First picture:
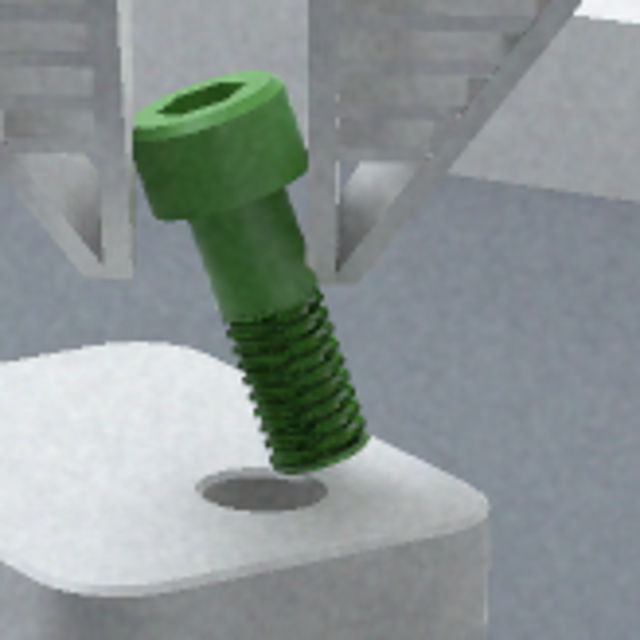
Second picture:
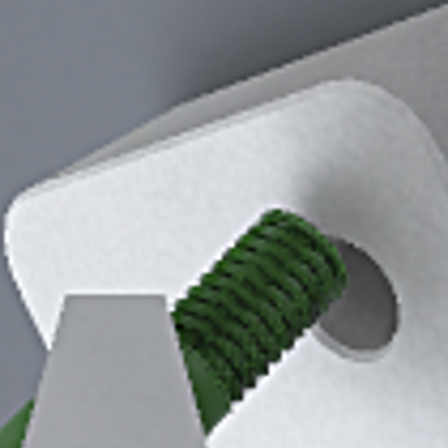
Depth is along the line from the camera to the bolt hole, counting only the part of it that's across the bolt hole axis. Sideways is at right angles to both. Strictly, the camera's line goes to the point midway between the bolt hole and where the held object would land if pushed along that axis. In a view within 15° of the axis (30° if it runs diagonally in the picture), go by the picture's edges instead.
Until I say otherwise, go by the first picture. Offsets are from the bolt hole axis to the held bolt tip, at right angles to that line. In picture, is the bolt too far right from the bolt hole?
Yes
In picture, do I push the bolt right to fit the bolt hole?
No
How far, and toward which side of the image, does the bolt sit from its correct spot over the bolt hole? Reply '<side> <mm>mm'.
right 4.4mm
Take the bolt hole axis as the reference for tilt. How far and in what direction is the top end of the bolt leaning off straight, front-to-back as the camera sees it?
2° away from the camera
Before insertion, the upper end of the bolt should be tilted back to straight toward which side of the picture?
Right
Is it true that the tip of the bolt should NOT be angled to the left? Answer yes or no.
no
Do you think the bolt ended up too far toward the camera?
No
